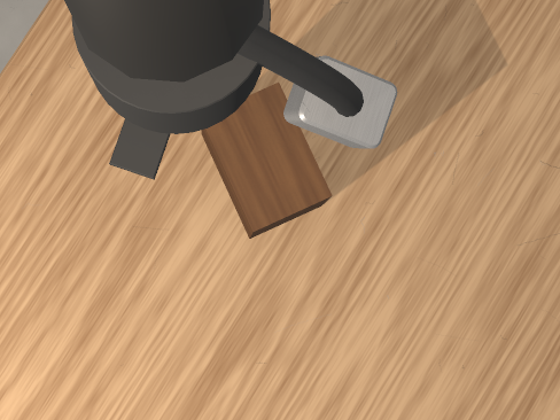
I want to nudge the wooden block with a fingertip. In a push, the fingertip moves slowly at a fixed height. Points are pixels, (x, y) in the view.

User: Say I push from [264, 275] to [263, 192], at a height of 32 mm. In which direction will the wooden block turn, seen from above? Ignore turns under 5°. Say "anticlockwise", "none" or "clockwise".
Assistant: none
